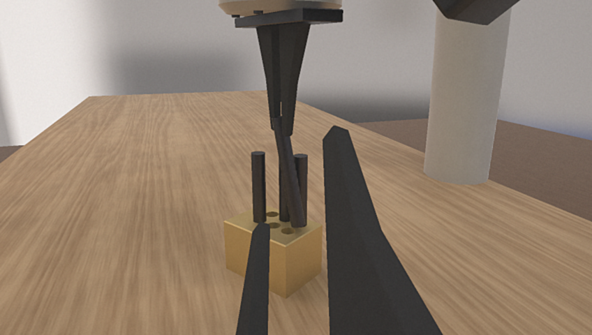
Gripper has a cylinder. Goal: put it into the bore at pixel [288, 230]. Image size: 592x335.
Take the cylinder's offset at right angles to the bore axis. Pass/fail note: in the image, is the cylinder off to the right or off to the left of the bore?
Off to the right
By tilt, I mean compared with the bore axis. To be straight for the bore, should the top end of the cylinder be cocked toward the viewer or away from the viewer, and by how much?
Toward the viewer, 5°
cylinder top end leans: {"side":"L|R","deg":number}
{"side":"L","deg":10}
